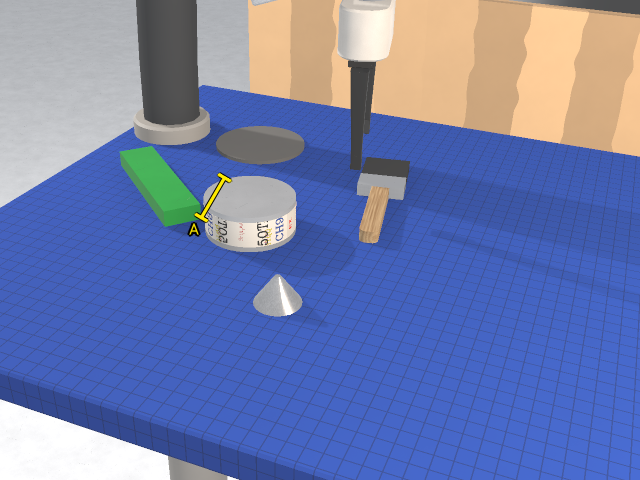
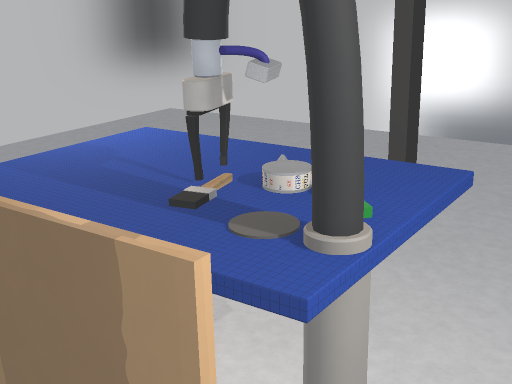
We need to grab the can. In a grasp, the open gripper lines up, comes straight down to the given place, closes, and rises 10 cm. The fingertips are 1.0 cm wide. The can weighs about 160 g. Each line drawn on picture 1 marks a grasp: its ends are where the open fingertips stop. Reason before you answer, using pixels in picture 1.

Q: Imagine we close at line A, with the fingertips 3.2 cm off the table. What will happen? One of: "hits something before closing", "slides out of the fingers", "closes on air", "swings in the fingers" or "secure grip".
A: Open fingertips: (201, 217) and (224, 177)
Way in: clear.
The fingers overlap it by 0.3 cm from their tips.
They meet a corner or a slope.
That's too steep for friction to hold.
Answer: slides out of the fingers
